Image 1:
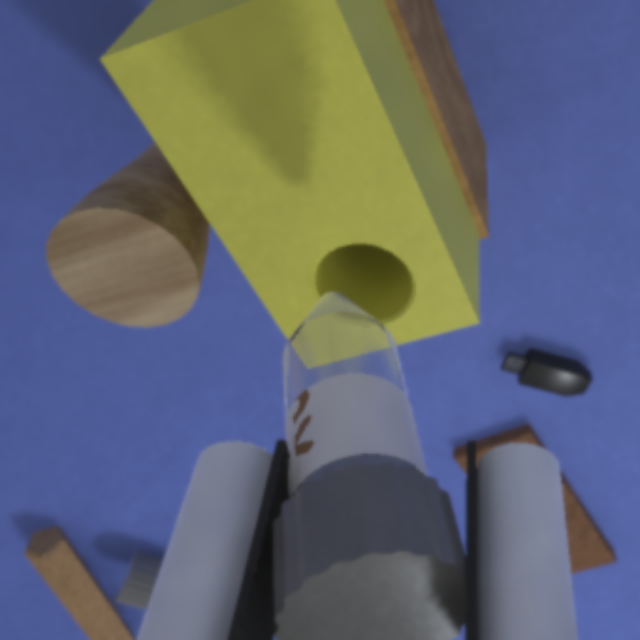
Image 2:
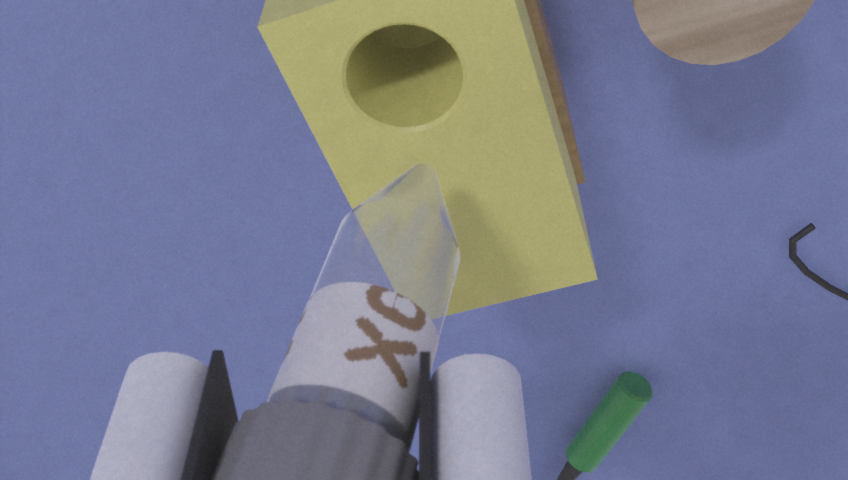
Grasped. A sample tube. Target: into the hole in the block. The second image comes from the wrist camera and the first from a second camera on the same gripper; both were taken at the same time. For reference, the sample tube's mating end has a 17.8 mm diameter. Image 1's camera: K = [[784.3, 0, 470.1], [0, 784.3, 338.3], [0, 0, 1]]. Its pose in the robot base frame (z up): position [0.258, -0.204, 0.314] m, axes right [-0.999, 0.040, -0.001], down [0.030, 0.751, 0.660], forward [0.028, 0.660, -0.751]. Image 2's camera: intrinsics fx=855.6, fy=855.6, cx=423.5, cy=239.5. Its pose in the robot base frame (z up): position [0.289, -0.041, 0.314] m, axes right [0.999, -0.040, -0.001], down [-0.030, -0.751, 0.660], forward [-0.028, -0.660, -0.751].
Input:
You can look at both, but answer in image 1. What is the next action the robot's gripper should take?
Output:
Swing the sample tube's back end 11° left and 7° away from the camera, pivoting on its leading end. Shift the sample tube 5 mm right and 7 mm away from the camera. Then guide it straight in.
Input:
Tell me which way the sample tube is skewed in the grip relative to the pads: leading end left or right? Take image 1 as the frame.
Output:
Left
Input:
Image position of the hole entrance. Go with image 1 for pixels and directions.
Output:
x=363, y=286
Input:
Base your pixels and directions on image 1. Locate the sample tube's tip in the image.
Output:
x=332, y=302
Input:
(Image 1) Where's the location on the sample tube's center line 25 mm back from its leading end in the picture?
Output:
x=346, y=395
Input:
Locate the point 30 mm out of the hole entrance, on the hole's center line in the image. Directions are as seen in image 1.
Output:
x=344, y=397
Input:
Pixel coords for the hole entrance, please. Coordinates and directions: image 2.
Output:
x=404, y=80
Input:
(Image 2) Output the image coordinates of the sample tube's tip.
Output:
x=423, y=175
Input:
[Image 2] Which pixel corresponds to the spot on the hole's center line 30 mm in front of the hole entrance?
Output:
x=400, y=195
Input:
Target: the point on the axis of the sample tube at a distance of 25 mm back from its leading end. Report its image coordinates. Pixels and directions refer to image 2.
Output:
x=382, y=295
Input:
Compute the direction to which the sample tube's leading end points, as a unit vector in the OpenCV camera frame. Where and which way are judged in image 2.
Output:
[0.22, -0.70, 0.68]
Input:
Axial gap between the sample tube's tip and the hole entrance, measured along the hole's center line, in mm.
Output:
15 mm
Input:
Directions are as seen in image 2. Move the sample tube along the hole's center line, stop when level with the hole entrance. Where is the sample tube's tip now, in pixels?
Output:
x=423, y=121
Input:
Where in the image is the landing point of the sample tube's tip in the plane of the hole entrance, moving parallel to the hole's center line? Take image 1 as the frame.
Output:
x=343, y=252
